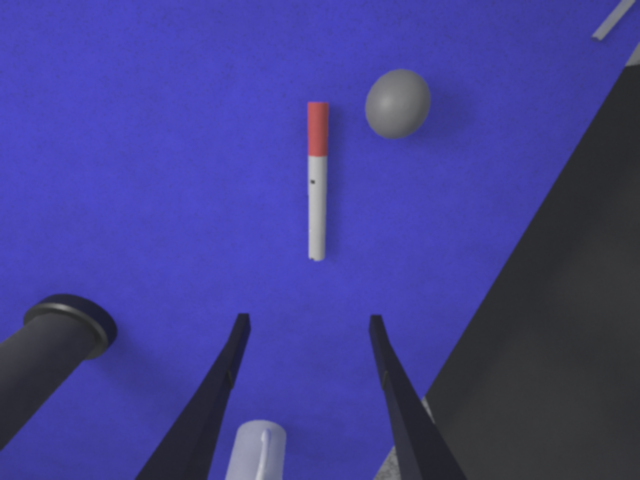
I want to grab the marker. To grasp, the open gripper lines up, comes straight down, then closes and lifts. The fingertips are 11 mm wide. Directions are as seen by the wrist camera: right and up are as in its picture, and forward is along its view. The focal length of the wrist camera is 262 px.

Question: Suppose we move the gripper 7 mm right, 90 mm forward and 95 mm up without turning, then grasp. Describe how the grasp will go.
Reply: It's held firmly, and lifts cleanly.
